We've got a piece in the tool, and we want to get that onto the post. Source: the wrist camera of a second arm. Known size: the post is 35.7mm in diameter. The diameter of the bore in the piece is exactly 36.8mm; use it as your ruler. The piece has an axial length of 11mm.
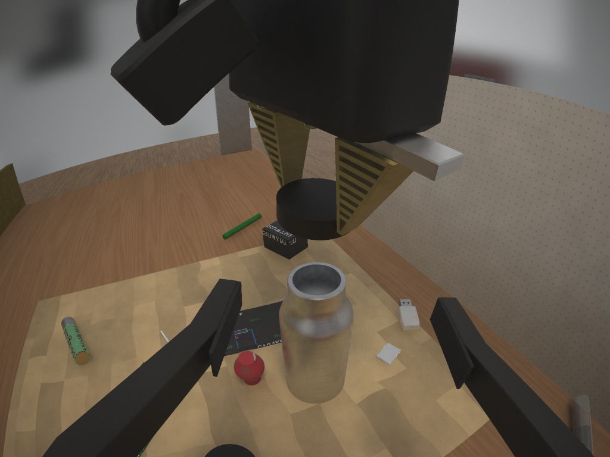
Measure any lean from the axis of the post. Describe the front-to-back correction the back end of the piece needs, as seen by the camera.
Leaning away from the camera

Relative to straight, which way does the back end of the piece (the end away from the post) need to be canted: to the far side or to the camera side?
Far side

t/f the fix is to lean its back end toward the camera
false

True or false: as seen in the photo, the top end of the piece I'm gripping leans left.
False

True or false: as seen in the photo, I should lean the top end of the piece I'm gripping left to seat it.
True

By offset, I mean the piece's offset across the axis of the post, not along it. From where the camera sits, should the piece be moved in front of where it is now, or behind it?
behind

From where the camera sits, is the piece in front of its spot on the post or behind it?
in front
